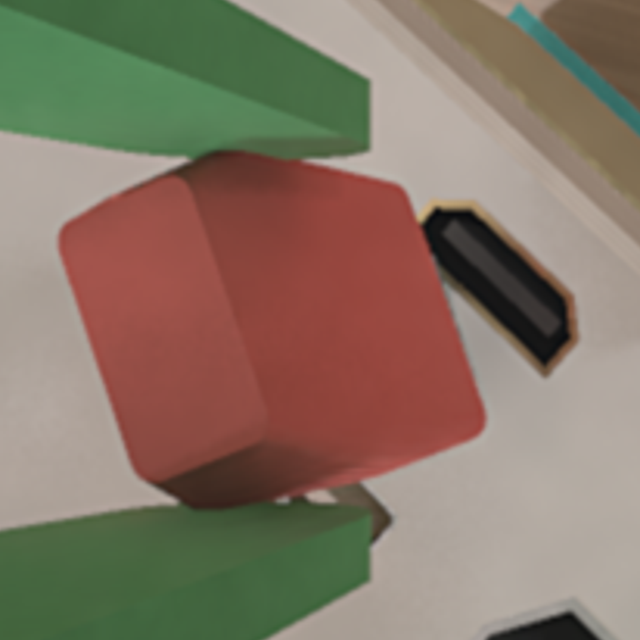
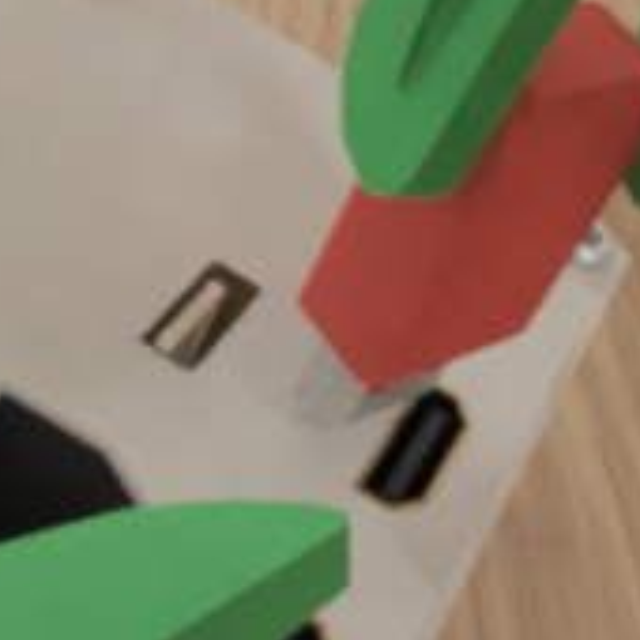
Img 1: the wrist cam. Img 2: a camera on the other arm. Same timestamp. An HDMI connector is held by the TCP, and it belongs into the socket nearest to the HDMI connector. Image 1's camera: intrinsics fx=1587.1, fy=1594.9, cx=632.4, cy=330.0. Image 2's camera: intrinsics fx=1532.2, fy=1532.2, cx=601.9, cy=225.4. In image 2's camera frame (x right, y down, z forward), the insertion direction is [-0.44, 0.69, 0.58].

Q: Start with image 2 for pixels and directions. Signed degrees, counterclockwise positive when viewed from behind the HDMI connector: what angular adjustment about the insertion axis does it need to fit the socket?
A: +27

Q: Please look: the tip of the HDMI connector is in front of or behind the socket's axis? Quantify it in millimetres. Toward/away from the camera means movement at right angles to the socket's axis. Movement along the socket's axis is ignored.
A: 0.8 mm behind
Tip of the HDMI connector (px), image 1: (430, 330)
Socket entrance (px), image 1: (497, 277)
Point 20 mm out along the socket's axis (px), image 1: (394, 266)
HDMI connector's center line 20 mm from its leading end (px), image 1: (312, 330)
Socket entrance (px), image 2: (420, 446)
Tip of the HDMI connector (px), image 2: (372, 389)
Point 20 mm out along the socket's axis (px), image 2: (519, 286)
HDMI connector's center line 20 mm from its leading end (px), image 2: (468, 221)
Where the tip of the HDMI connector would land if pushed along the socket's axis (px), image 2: (363, 405)
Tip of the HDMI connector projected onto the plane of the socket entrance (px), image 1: (441, 330)
